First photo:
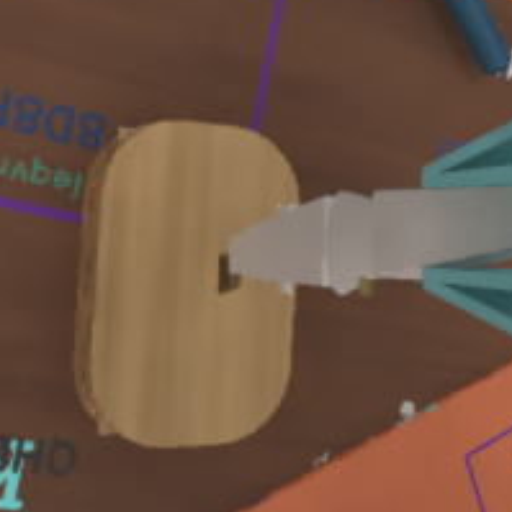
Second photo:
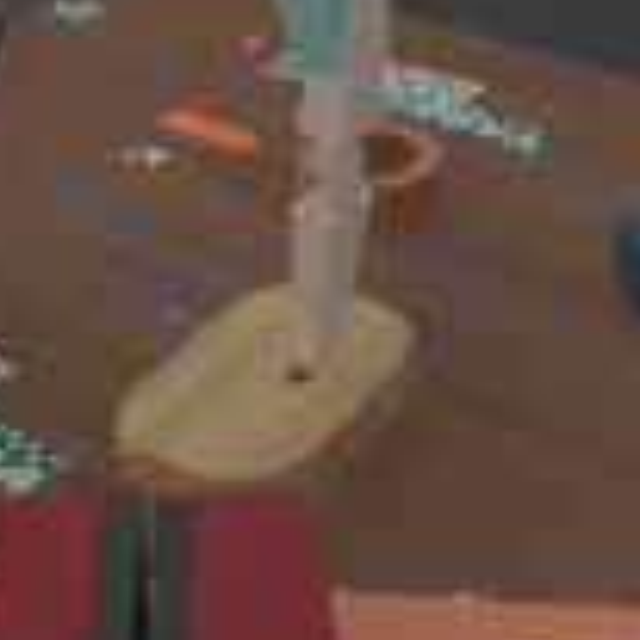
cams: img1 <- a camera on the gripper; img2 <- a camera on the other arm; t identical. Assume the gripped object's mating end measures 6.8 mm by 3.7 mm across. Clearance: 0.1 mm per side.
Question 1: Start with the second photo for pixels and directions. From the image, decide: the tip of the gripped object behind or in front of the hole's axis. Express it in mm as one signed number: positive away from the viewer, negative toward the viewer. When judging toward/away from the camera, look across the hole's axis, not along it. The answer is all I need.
2
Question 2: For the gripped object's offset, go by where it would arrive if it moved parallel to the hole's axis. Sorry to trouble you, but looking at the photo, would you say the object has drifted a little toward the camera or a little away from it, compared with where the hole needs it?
away
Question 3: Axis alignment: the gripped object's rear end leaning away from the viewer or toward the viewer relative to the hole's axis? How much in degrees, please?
away, 1°
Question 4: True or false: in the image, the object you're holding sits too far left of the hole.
False
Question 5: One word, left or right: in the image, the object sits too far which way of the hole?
right
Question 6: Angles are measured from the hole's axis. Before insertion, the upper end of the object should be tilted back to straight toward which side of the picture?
Left
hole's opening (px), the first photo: [230, 273]
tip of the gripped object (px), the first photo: [238, 255]
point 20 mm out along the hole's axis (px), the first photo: [281, 278]
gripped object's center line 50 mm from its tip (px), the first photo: [422, 232]
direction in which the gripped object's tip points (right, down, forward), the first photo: [-0.65, 0.09, 0.75]
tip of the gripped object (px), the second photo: [315, 361]
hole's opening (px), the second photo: [300, 373]
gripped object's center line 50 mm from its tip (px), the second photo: [345, 91]
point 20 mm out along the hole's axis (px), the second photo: [293, 273]
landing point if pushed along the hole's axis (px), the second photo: [315, 365]
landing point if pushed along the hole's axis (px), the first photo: [236, 255]
